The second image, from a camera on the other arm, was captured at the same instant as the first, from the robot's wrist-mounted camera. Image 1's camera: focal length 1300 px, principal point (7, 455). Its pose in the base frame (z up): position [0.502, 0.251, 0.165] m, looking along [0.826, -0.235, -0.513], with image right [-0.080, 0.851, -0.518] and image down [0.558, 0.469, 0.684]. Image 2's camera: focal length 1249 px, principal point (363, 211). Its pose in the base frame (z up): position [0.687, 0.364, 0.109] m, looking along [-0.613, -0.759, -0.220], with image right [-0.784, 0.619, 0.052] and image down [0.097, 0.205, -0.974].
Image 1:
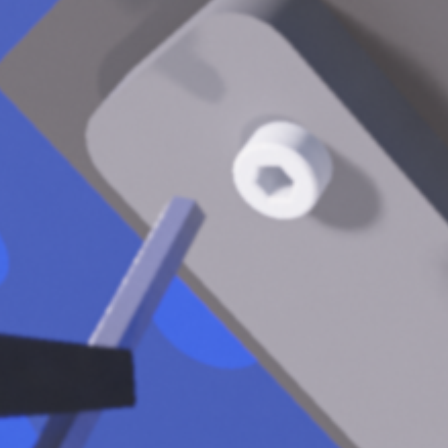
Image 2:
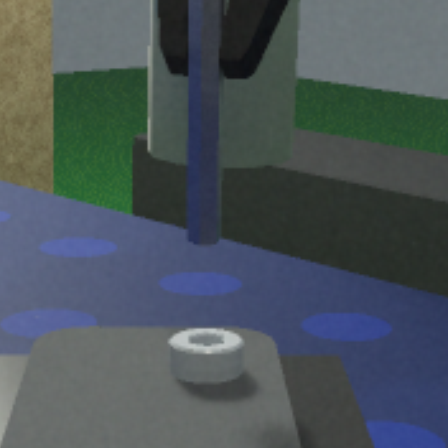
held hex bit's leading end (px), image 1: (186, 210)
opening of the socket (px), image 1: (273, 183)
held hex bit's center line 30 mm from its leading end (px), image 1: (70, 423)
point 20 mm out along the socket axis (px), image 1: (194, 294)
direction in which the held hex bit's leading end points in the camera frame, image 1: [0.43, -0.77, 0.47]
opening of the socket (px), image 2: (206, 339)
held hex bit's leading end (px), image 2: (204, 240)
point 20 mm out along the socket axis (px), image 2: (210, 193)
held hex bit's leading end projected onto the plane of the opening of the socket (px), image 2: (202, 325)
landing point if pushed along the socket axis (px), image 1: (235, 146)

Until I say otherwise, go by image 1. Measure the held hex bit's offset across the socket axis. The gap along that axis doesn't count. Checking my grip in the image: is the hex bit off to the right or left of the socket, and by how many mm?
Left, 6 mm

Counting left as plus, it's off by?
6 mm

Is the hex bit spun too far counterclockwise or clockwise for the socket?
Clockwise

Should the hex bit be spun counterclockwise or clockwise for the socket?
Counterclockwise

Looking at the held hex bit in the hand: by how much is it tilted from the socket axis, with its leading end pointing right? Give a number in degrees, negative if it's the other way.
-6.8

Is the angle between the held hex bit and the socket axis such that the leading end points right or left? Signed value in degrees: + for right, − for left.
-6.8

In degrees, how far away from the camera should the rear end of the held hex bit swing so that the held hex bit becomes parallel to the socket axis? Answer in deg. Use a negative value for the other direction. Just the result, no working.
-2.8

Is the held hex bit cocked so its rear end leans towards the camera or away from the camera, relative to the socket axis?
away

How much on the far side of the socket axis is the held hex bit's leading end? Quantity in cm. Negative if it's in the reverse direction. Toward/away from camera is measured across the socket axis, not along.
-0.1

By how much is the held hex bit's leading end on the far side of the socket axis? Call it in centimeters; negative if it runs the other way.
-0.1
